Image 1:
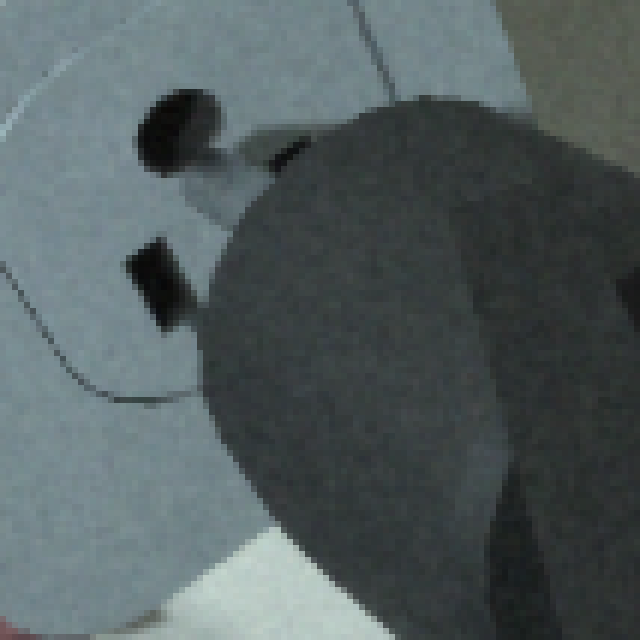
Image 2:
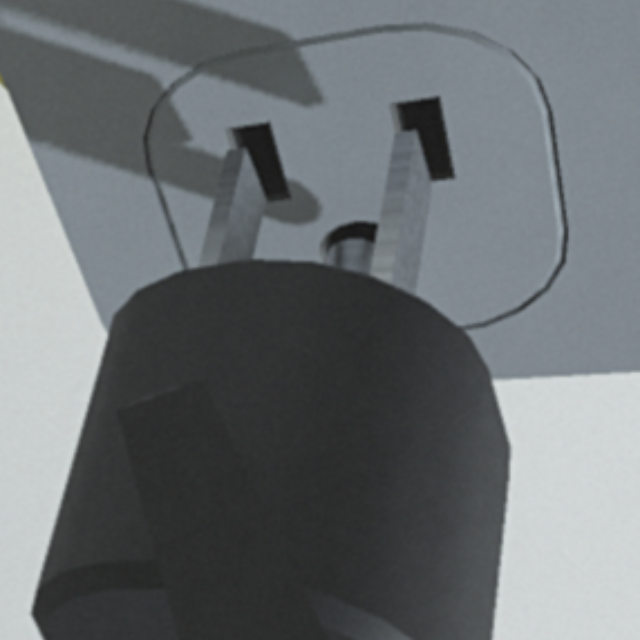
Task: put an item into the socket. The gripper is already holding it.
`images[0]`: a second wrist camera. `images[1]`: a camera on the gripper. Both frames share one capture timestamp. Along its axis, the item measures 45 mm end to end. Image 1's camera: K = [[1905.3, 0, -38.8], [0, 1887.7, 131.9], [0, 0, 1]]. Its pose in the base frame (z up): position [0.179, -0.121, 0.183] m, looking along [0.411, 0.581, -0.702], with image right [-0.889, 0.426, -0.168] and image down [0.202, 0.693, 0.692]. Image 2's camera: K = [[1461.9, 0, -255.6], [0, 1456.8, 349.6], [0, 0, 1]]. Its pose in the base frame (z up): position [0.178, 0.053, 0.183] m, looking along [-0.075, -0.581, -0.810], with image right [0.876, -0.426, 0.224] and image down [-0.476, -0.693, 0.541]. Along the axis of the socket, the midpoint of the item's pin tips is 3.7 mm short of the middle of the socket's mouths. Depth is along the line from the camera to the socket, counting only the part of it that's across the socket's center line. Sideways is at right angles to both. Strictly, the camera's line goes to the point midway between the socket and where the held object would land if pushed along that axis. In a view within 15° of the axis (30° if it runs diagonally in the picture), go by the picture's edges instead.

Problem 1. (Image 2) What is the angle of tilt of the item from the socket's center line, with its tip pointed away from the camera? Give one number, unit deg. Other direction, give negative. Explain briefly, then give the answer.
If it were straight, the item would be seen about 41° from end-on
It's seen about 49° from end-on
Its tail end leans 49 - 41 = 8° away from the camera, so its tip points towards the camera
Answer: -8
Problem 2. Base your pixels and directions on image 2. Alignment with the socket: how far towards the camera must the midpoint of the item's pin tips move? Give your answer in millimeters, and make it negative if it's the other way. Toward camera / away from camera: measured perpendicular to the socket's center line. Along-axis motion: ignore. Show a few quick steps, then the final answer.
Image 2: tip at (343, 207), socket at (349, 200)
Image 1: tip at (245, 237), socket at (209, 189)
Let g be the gap along the axis, d the offset away from image 2's camera, and s the offset to the right in image 2
s ≈ -0.5 mm
In image 2 it looks 0.6 mm out along the axis: 0.65 g + 0.76 d = 0.6
In image 1 it looks 4.1 mm out along the axis: 0.67 g - 0.65 d - 0.35 s = 4.1
Solving: g = 3.6 mm, d = -2.3 mm
Answer: -2.3
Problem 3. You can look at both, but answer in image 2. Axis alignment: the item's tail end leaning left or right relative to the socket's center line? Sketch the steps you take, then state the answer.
Tip at (343, 207)
20 mm back along its center line: (304, 407)
If it were straight, that would be at (323, 386)
The difference has a component of 16.7 px left
At about 14.51 px/mm, that's 16.7 / 14.51 = 1.2 mm
Its tail end leans asin(1.2 / 20) = 3° that way, so its tip points right
Answer: left
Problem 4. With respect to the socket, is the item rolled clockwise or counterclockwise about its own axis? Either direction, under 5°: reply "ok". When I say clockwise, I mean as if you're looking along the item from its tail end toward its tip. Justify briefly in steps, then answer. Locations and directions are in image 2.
Across its tip, its midline runs from (255, 213) to (437, 200)
Matched to the socket, that would run from (254, 212) to (437, 201)
So it's rolled about 2° counterclockwise
Answer: ok
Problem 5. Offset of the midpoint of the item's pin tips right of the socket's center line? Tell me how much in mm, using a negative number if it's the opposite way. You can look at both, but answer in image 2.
-0.5
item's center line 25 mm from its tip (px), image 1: (468, 386)
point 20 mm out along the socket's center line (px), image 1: (364, 338)
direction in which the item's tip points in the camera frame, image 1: [-0.40, -0.31, 0.87]
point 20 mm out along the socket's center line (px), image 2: (331, 372)
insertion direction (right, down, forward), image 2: [0.32, -0.72, 0.62]
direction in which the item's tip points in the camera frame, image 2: [0.35, -0.80, 0.49]
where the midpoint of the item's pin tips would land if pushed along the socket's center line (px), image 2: (346, 178)
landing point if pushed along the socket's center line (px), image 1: (220, 212)
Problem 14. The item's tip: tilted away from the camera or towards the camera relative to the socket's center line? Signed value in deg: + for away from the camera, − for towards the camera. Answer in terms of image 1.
6
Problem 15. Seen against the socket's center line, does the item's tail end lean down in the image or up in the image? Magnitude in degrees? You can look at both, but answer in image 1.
up, 7°
